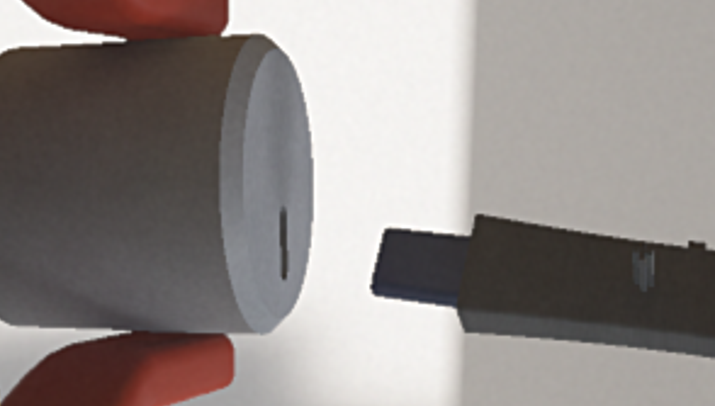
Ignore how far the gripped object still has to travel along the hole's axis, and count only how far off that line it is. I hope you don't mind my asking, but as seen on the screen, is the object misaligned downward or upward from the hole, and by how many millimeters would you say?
Downward, 2 mm

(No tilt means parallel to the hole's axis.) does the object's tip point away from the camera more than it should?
yes

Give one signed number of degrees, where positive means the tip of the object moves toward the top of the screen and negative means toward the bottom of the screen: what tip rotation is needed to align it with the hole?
-6
